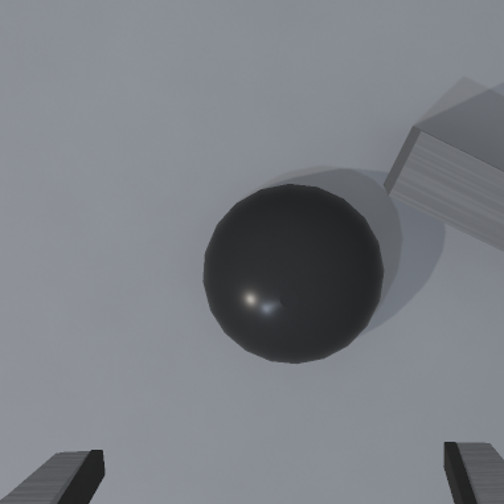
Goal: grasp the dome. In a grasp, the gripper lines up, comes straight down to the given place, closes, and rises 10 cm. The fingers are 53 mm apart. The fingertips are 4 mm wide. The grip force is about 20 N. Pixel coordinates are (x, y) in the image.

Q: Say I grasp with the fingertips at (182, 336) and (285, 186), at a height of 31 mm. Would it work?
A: No
